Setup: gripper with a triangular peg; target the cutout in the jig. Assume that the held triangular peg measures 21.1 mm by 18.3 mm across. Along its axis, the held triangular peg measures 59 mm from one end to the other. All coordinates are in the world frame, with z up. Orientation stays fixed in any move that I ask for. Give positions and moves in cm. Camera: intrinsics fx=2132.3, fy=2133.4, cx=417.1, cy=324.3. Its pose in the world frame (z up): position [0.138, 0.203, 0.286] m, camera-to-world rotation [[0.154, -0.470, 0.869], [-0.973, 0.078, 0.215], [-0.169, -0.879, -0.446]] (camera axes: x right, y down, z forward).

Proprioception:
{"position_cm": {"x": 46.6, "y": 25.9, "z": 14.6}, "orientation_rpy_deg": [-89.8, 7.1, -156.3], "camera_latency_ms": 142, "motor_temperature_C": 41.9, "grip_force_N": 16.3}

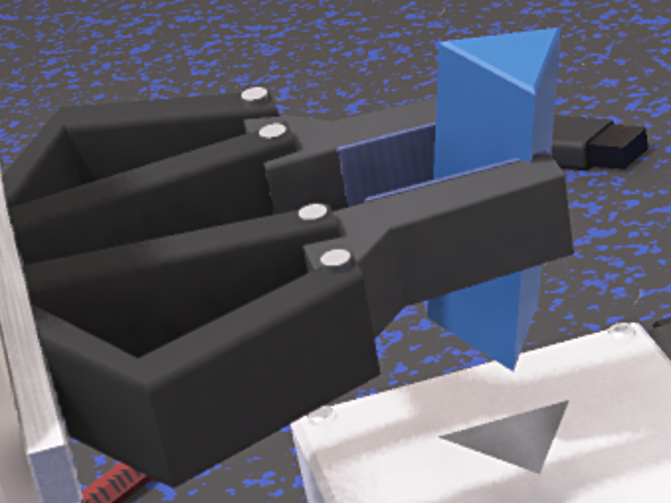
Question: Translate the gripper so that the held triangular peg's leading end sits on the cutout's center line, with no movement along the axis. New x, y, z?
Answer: {"x": 46.2, "y": 25.8, "z": 14.6}
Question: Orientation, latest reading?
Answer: [-89.8, 7.1, -156.3]
